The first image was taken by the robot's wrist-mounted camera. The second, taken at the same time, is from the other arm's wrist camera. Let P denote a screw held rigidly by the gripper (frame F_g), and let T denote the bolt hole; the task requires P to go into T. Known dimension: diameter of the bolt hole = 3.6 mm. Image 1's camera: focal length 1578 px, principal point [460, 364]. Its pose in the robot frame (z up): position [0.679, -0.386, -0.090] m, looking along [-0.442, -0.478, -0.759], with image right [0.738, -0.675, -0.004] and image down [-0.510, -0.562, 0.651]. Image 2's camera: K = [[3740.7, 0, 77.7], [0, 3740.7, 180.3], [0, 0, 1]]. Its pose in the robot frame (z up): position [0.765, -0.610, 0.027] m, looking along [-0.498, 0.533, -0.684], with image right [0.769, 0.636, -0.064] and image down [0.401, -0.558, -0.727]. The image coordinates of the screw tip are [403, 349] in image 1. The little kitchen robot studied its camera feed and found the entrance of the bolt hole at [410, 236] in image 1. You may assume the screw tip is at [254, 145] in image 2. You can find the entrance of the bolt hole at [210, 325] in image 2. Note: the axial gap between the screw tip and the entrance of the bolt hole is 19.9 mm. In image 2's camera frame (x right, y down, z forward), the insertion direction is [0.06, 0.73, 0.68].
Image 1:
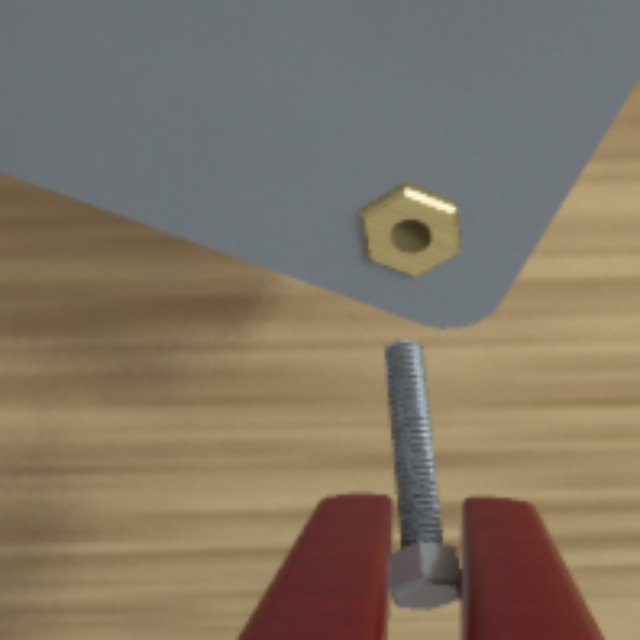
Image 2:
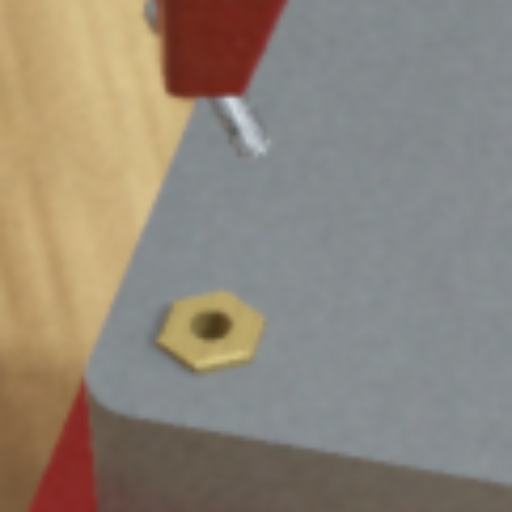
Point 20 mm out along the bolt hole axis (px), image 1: [403, 393]
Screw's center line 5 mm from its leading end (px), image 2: [234, 109]
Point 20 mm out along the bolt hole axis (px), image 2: [201, 151]
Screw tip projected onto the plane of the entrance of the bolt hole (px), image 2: [261, 318]
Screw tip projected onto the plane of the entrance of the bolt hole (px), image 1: [411, 194]
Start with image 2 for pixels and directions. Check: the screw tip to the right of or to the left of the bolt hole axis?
Right
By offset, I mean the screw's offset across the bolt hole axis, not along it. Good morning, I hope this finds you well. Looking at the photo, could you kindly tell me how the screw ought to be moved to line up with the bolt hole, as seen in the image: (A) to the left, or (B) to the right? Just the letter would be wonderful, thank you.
A
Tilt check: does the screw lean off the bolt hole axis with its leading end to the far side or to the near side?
Far side
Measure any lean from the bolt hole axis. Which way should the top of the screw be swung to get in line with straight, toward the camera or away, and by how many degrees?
Away from the camera, 8.6°
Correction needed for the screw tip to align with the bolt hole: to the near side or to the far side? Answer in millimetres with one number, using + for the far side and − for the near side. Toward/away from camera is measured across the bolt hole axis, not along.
-0.5
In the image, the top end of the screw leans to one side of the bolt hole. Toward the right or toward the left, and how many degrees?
Toward the left, 17.2°
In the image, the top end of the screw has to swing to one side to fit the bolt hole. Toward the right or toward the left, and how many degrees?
Toward the right, 17.2°
